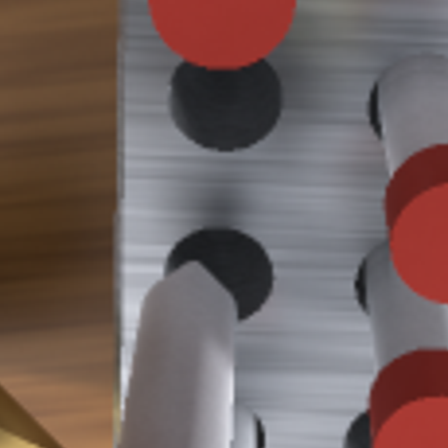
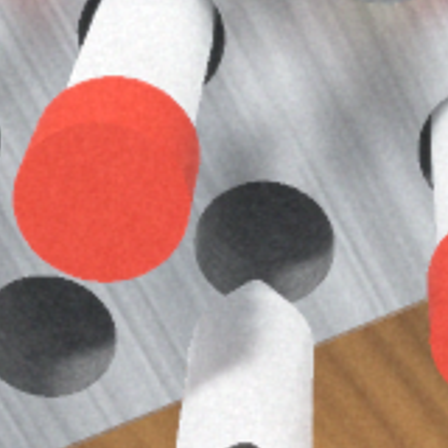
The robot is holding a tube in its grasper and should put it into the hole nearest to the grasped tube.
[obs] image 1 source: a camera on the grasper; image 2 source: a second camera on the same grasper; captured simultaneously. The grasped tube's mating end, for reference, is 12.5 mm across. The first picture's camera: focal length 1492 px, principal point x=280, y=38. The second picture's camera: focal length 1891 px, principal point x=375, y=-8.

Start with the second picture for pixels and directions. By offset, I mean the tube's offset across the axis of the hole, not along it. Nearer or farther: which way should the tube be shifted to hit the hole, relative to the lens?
Nearer

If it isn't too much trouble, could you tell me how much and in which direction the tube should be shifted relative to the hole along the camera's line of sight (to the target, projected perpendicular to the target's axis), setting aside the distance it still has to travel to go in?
4 mm toward the camera
